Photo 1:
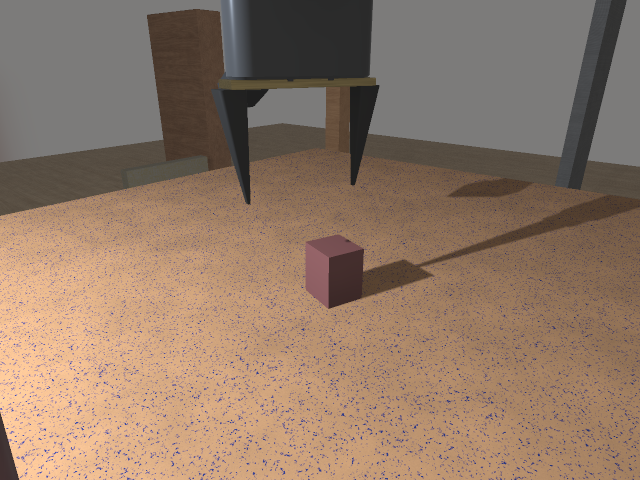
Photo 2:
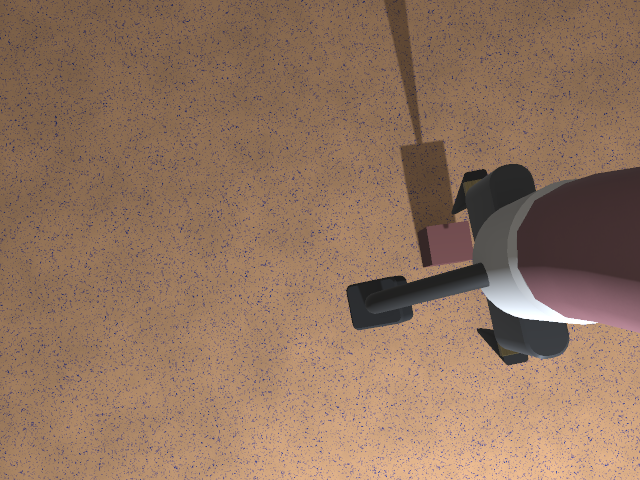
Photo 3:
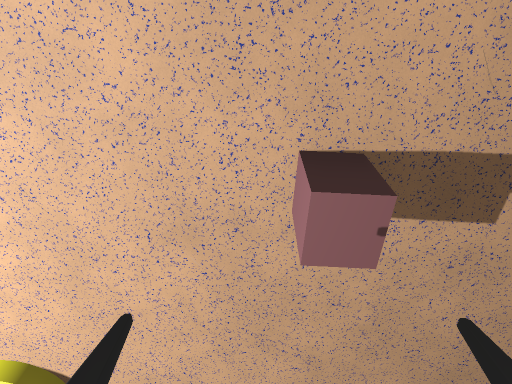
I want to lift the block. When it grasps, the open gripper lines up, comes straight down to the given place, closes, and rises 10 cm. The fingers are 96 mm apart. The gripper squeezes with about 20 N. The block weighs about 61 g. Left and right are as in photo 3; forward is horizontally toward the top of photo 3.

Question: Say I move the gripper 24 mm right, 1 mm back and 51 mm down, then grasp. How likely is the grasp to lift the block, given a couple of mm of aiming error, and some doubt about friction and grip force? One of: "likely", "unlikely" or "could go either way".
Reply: could go either way
